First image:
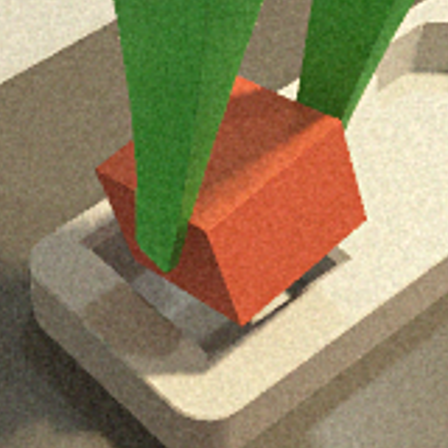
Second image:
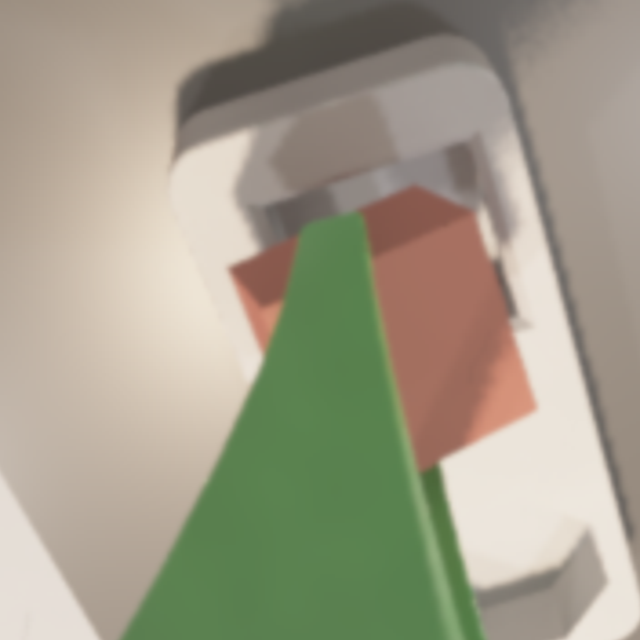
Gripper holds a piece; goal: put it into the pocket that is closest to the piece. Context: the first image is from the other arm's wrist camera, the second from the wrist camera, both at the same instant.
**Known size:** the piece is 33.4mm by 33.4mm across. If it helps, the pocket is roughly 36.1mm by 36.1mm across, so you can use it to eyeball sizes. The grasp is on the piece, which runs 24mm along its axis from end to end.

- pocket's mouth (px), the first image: [214, 250]
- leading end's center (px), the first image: [248, 240]
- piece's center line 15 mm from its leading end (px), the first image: [227, 183]
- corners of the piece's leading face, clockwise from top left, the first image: [134, 260], [253, 163], [367, 220], [242, 327]
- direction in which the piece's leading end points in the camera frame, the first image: [0.30, 0.63, 0.71]
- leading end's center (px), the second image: [356, 315]
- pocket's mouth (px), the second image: [397, 268]
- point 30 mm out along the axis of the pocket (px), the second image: [420, 368]
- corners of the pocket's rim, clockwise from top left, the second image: [262, 211], [471, 144], [522, 321], [330, 382]
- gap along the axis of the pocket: 10 mm
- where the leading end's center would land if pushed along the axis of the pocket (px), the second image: [352, 286]
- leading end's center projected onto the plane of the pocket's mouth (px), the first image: [245, 272]
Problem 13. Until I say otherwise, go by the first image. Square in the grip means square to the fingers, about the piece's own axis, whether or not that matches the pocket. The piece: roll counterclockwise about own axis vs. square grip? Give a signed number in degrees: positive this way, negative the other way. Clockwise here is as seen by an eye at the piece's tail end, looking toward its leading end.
-2
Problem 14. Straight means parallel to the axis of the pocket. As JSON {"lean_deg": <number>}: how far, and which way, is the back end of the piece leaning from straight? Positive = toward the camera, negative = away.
{"lean_deg": -6}
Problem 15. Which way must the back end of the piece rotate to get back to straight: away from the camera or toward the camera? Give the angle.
Toward the camera, 6°
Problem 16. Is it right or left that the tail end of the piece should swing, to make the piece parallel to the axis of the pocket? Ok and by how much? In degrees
right, 19°
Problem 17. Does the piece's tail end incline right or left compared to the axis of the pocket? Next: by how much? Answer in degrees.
left, 19°
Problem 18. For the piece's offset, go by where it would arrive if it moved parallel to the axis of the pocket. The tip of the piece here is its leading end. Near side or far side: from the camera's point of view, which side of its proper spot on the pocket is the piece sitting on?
Near side
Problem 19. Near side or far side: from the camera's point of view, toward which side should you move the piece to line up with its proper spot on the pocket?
Far side
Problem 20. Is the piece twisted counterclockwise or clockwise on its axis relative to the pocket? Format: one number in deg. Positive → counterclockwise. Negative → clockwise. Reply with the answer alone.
-1
